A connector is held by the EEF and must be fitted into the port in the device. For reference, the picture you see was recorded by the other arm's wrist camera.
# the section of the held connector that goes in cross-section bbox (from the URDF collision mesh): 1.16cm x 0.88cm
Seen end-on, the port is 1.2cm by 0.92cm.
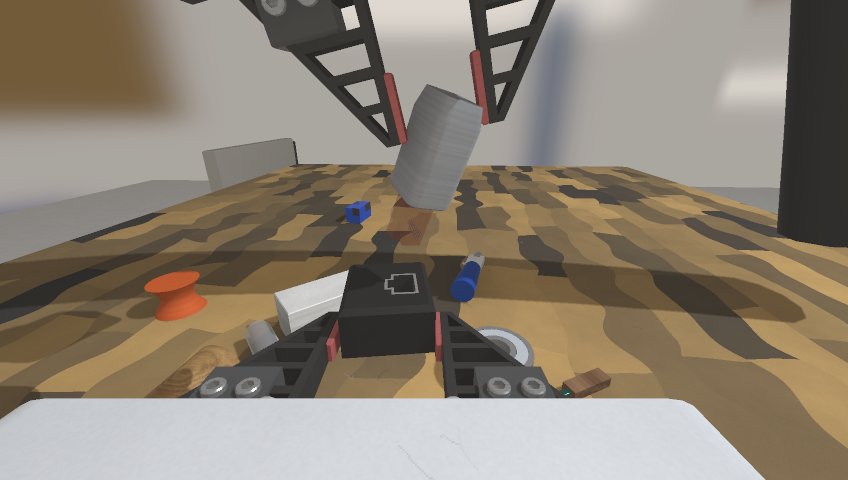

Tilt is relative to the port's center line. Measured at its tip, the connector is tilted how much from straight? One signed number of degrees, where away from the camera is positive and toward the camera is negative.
+9°
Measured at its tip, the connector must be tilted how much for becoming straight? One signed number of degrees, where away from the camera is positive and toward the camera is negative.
-9°
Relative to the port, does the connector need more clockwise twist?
Yes.
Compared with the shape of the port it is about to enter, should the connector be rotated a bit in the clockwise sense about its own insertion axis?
Yes
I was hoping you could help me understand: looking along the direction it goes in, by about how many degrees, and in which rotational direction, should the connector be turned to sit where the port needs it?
22° clockwise
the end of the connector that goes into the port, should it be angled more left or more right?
right
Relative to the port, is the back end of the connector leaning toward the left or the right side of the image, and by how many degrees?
Toward the right side, 18 degrees
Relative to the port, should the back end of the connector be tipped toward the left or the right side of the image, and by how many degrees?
Toward the left side, 18 degrees
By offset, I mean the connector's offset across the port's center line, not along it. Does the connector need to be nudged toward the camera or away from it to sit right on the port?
Toward it
